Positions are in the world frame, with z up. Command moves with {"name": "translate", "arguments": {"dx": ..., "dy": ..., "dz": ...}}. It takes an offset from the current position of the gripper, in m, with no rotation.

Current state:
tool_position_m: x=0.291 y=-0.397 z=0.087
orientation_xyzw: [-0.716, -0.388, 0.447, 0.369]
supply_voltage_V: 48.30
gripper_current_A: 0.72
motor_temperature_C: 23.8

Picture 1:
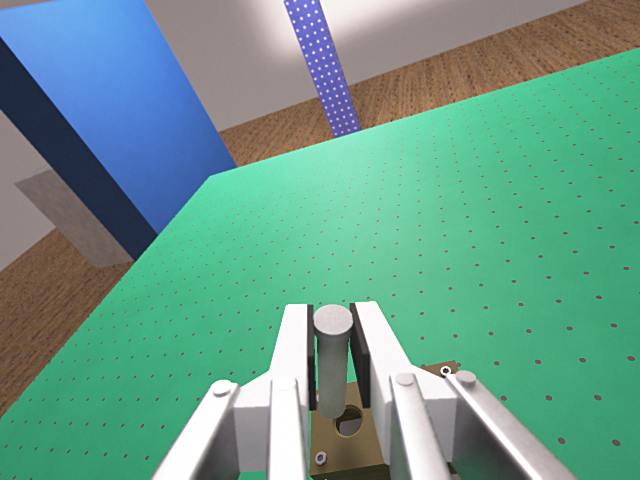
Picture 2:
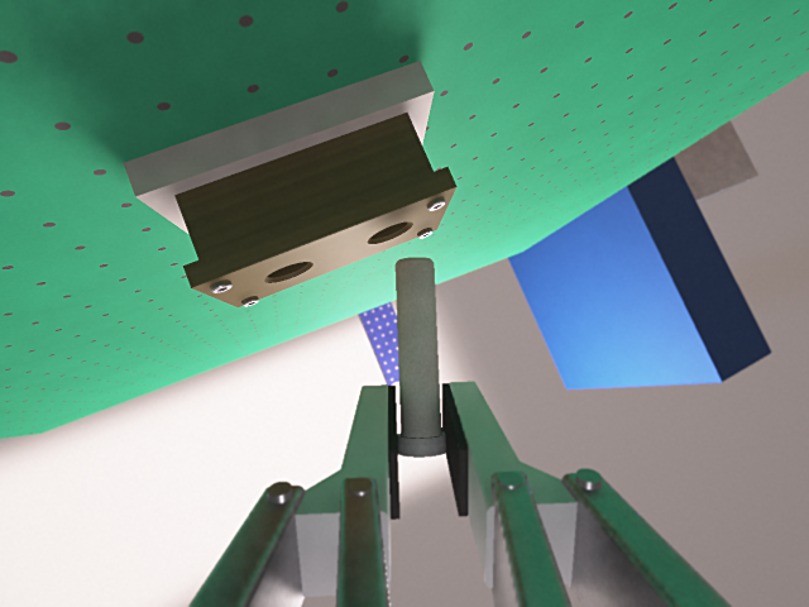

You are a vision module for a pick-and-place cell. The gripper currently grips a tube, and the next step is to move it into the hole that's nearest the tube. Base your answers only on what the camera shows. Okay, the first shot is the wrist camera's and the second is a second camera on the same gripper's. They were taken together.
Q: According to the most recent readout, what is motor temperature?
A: 23.8 C
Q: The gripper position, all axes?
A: x=0.291 y=-0.397 z=0.087
